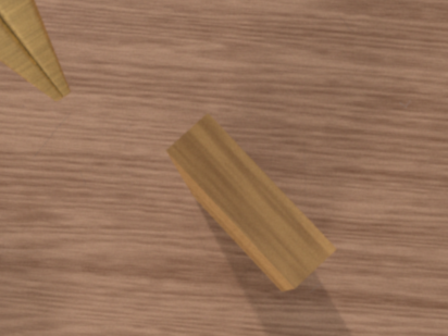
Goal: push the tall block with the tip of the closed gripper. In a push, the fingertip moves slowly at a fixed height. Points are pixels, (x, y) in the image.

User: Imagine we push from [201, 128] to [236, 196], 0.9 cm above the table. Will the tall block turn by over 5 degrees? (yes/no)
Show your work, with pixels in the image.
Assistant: In the image, it goes mostly down.
The center of mass is at [251, 217]. Projected to the push's height, it's at [251, 227].
The push's line passes through the center of mass.
Pushing down, through the center of mass, slides it with almost no turn.
Answer: no
